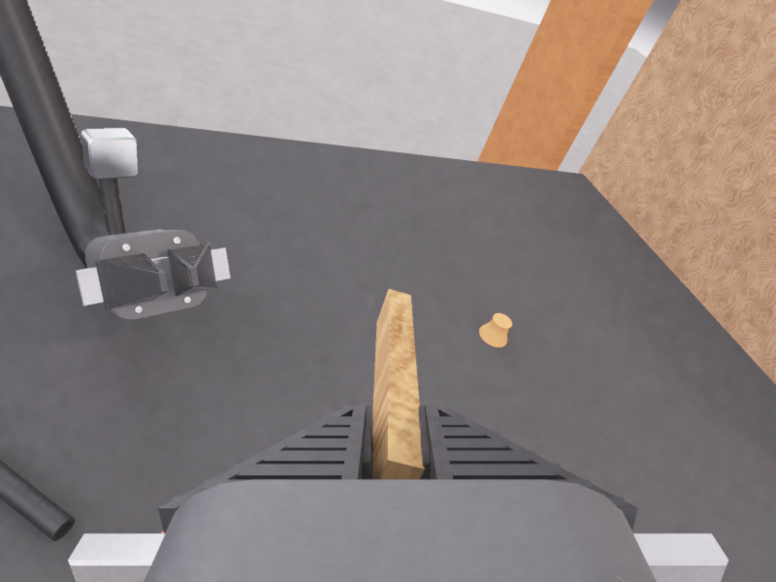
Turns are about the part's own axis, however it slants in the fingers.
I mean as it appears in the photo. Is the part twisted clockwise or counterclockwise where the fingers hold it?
Clockwise
